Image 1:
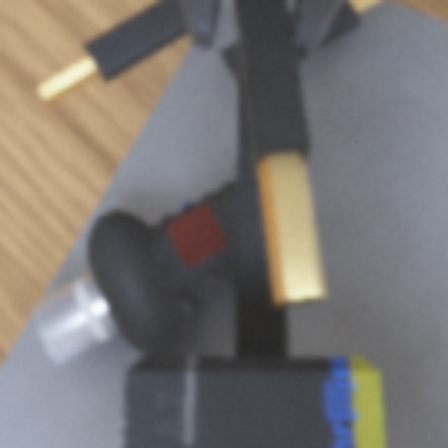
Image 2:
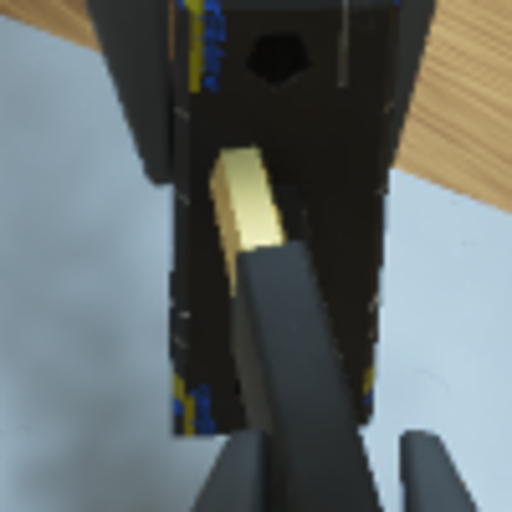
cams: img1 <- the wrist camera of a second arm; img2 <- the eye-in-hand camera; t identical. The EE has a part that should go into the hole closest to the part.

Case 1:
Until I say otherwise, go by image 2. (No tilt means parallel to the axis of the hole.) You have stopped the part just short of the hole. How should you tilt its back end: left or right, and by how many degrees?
Left, 7°

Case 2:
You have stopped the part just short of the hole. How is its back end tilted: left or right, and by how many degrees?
Right, 7°

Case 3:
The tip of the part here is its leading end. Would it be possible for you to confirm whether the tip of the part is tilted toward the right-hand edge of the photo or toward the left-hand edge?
It is tilted toward the left-hand edge.

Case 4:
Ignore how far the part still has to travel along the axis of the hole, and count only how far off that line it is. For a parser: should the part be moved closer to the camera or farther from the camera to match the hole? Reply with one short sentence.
It should be moved closer to the camera.

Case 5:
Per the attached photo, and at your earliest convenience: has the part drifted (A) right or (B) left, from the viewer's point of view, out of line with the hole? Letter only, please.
B

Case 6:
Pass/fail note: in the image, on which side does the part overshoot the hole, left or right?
Left
